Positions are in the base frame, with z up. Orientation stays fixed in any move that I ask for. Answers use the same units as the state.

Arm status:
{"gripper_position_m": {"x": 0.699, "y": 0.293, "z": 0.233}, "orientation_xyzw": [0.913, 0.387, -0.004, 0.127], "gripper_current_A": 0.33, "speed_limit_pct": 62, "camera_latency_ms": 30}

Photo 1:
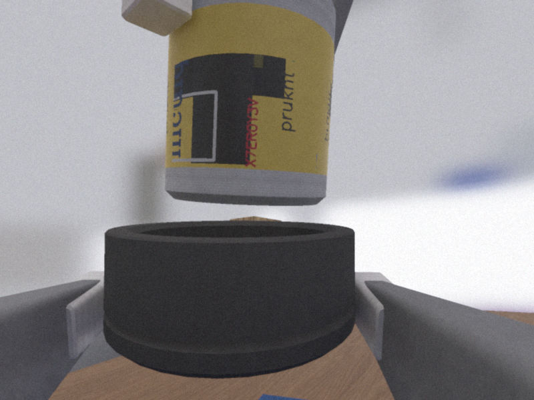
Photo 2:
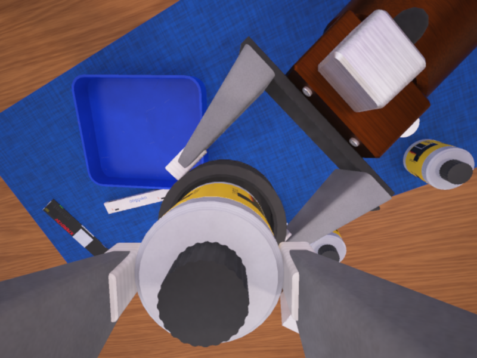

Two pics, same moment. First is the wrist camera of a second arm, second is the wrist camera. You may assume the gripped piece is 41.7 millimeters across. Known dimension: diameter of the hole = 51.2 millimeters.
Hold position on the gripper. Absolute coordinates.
{"x": 0.699, "y": 0.293, "z": 0.233}
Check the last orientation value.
[0.913, 0.387, -0.004, 0.127]
